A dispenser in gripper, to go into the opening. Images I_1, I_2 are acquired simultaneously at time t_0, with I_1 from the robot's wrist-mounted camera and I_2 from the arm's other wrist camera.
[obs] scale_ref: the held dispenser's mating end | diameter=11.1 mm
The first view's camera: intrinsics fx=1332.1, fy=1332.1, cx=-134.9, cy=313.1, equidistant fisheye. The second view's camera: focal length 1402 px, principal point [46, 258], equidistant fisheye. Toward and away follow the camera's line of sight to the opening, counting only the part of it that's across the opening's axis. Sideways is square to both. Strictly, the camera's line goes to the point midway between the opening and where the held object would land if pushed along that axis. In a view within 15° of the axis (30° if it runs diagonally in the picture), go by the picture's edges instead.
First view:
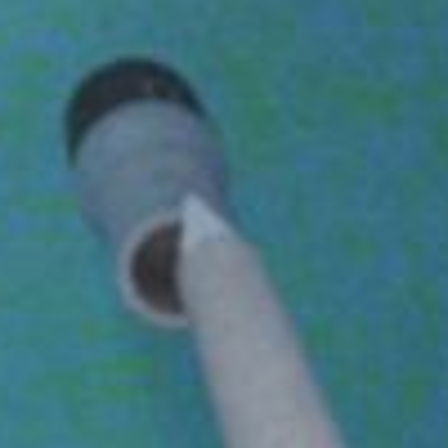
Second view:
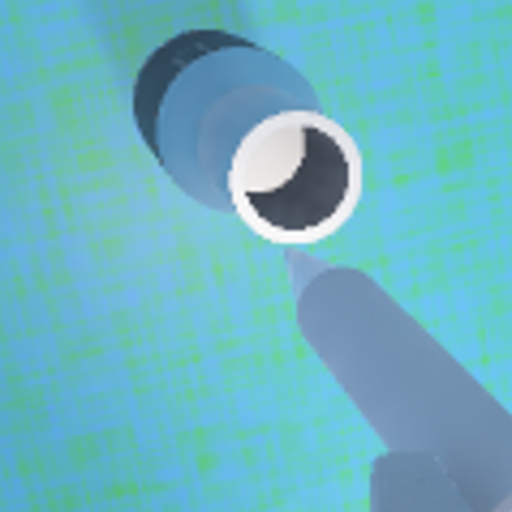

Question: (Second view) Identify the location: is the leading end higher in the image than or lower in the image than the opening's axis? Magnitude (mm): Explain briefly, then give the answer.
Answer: Leading end at [289, 254], opening at [297, 178]
Gap along the axis ≈ 0.2 mm
Pushed straight in, it lands at [289, 253]
Its miss has a component of 75.8 px toward the bottom of the picture
Scale that way ≈ 6.16 px/mm
Offset = 75.8 / 6.16 = 12.3 mm
=> 12.3 mm lower
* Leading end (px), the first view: [191, 200]
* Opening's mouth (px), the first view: [180, 269]
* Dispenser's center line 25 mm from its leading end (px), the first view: [213, 256]
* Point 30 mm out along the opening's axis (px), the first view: [204, 346]
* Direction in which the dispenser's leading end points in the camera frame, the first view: [0.10, -0.41, 0.91]
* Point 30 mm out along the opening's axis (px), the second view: [346, 220]
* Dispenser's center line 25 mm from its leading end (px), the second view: [328, 297]
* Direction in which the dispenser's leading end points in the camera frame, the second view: [-0.05, -0.25, 0.97]
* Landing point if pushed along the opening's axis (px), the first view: [191, 199]
